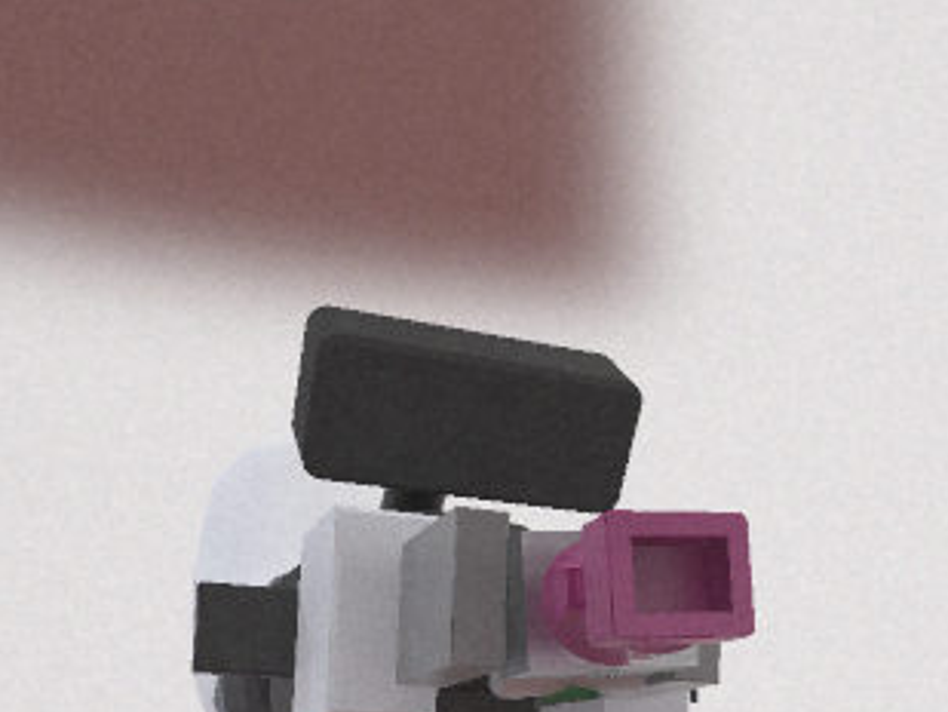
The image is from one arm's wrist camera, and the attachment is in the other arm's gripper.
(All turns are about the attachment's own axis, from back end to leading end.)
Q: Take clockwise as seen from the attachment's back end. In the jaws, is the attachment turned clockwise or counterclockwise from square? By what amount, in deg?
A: Clockwise, 5.7°
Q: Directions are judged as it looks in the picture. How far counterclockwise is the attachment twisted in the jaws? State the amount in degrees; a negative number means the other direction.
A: 5.7
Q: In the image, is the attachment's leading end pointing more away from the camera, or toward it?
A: Toward
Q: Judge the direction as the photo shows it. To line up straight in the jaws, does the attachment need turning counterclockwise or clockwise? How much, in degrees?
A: Clockwise, 5.7°
